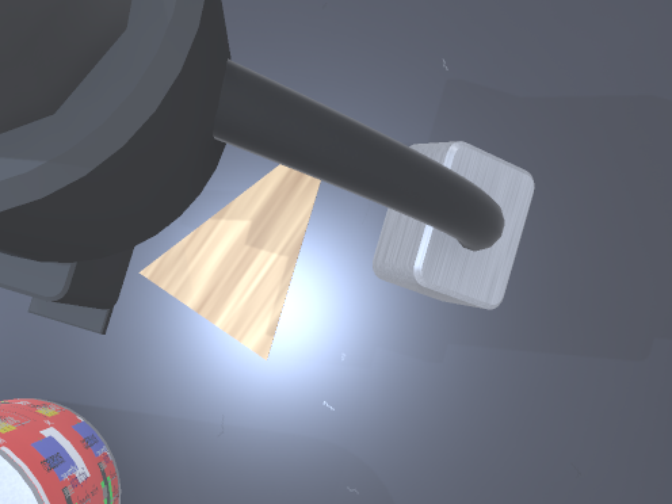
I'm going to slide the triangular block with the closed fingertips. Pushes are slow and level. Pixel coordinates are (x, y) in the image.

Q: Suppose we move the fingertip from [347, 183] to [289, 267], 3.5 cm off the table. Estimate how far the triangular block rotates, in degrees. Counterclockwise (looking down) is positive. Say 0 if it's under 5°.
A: 0
